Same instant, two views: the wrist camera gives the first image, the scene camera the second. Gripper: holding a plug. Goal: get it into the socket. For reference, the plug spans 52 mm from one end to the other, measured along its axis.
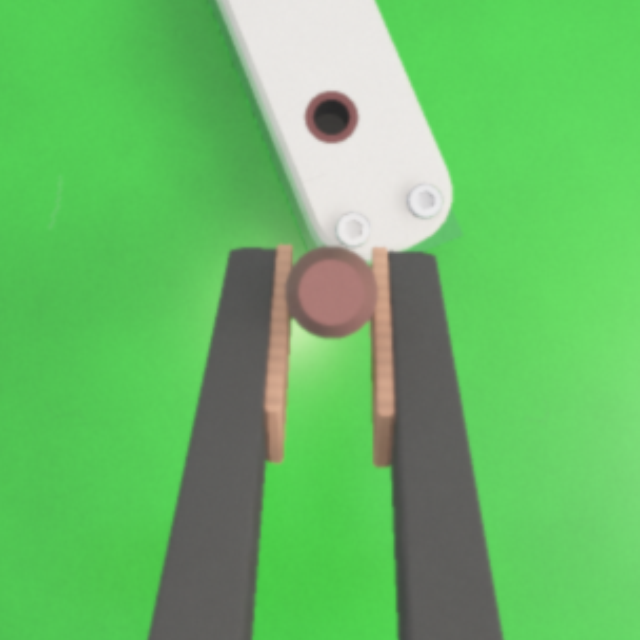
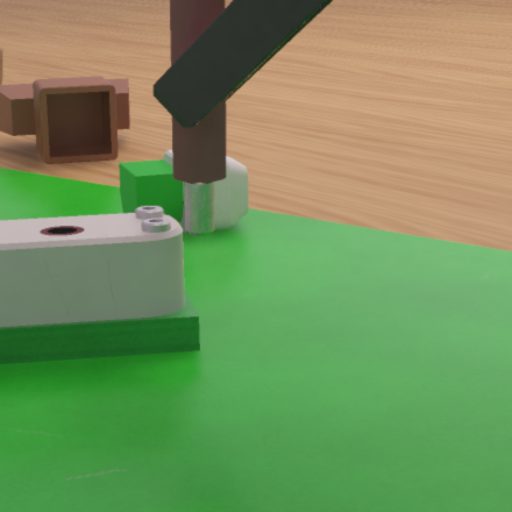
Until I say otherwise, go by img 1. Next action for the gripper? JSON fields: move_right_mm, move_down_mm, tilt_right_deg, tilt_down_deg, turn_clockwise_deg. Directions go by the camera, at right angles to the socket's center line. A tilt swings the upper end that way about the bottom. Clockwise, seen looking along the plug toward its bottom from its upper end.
{"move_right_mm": 0.4, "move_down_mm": -27.7, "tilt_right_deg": 3, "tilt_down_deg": -2, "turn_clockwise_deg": 0}
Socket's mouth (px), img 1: (331, 117)
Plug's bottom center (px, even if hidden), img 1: (331, 292)
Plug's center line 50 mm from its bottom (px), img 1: (331, 292)
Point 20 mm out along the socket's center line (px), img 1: (338, 86)
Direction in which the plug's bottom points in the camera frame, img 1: [0.07, 0.12, 0.99]
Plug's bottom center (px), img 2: (200, 233)
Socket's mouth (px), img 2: (62, 230)
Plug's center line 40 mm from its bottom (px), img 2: (197, 18)
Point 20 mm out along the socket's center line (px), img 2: (56, 127)
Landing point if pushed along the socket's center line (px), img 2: (200, 234)
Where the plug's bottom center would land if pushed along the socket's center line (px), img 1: (331, 292)
